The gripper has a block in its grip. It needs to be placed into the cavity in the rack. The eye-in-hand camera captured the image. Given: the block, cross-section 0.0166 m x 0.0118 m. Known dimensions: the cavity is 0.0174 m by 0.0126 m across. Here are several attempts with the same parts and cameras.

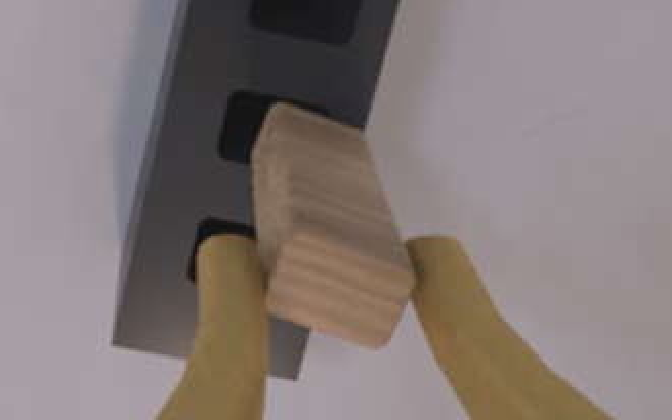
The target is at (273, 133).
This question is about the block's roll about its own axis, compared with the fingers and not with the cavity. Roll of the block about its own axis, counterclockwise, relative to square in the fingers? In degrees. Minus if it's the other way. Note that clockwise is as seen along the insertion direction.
-19.9

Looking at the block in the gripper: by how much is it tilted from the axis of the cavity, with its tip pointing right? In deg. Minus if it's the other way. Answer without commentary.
3.0

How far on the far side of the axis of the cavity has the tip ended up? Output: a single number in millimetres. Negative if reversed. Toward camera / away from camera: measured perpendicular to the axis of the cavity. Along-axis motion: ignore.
3.3

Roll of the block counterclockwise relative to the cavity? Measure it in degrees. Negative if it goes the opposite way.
-7.5
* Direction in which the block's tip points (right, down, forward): [0.04, -0.23, 0.97]
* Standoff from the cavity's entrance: 2.1 mm

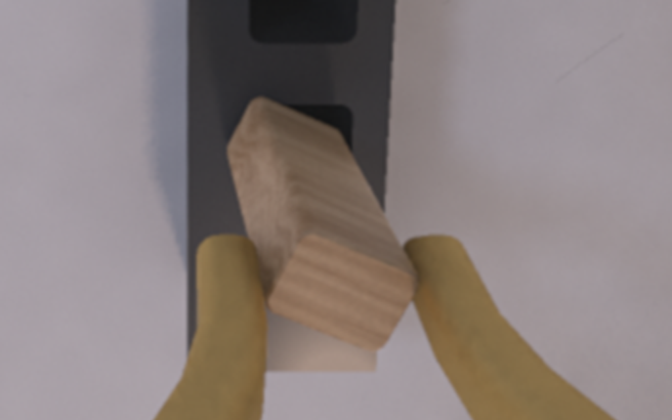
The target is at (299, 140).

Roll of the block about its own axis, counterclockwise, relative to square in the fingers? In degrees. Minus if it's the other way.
-25.7

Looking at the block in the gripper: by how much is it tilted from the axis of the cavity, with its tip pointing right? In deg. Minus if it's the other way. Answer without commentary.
-3.3

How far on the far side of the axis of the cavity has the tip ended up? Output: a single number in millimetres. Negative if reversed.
-0.8

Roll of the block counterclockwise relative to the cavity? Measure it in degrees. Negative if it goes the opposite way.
-25.7
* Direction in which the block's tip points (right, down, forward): [-0.06, -0.25, 0.97]
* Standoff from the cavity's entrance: 1.5 mm

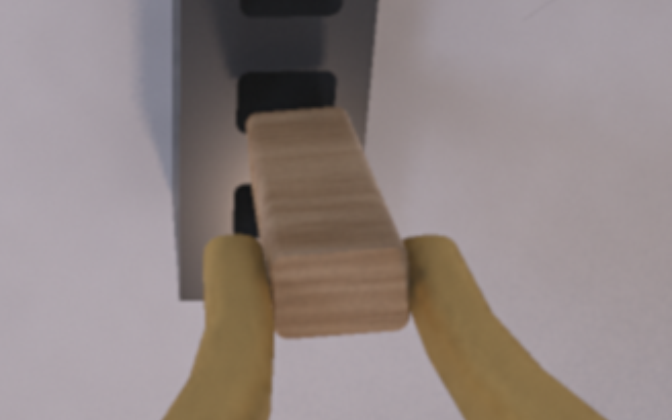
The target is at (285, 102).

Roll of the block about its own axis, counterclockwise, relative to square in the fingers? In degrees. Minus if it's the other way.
5.0

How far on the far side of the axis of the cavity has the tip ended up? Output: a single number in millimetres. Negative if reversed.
0.3

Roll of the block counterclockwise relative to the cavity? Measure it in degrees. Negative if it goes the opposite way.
5.0
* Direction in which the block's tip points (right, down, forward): [0.00, -0.25, 0.97]
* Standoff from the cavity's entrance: 12.4 mm

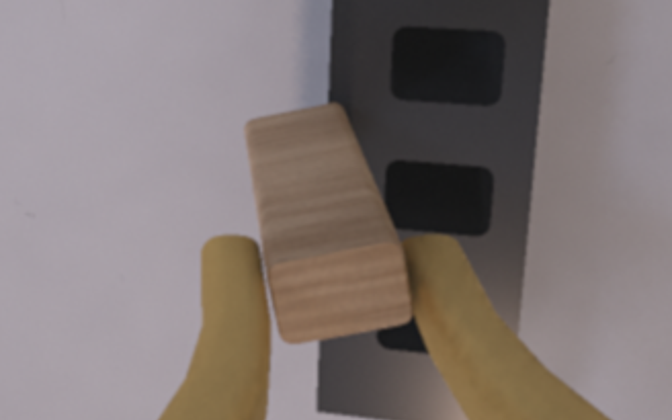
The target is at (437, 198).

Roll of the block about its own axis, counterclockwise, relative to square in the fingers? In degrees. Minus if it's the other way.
12.3

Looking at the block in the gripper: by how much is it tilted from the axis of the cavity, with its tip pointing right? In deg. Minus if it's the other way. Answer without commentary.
-11.3

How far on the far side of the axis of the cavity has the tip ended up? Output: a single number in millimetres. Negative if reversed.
-9.3

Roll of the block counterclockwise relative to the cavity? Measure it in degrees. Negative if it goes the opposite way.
12.3
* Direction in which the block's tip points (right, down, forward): [0.00, -0.25, 0.97]
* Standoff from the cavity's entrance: 3.6 mm

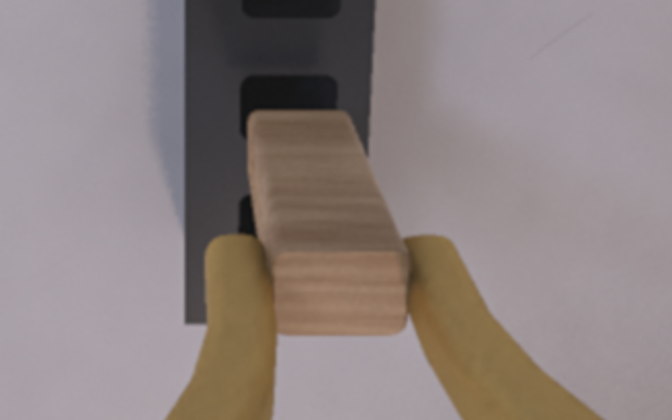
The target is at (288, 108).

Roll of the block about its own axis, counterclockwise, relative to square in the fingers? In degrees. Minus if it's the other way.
0.0

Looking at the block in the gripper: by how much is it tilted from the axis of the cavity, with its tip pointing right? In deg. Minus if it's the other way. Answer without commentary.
0.0

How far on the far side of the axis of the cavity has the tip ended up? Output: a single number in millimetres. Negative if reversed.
0.0

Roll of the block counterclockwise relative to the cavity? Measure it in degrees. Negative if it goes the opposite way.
0.0
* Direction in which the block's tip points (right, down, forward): [0.00, -0.25, 0.97]
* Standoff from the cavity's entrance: 15.9 mm

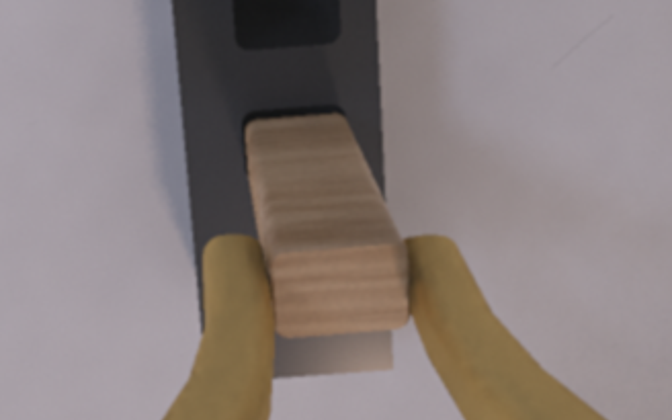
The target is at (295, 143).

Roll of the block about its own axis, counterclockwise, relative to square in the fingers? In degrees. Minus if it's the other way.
4.9

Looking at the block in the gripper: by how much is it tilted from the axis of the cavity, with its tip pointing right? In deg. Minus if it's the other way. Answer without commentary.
-0.3

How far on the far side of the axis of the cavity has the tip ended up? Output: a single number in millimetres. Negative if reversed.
-0.2

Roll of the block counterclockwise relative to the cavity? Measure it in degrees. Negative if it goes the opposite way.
0.0
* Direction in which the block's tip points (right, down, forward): [0.00, -0.21, 0.98]
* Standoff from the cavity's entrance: 3.7 mm

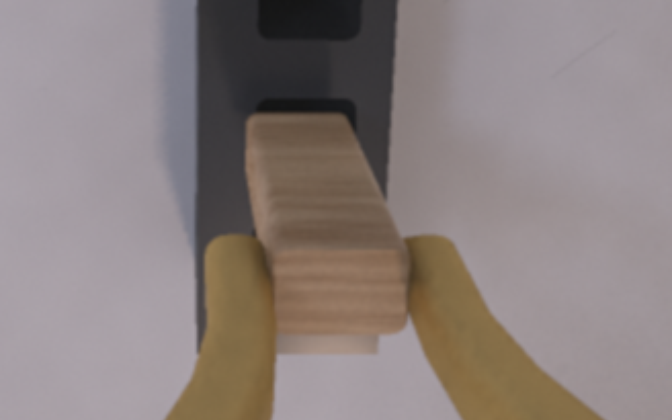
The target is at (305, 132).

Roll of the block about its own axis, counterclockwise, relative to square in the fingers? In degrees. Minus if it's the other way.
0.0

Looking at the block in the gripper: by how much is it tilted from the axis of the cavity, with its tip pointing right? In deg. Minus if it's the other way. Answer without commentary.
-0.7

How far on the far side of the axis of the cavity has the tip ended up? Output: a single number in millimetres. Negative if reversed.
-2.0

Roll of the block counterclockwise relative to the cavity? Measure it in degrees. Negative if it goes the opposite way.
0.1
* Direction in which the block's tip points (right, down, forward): [-0.01, -0.23, 0.97]
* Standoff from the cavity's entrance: 9.1 mm
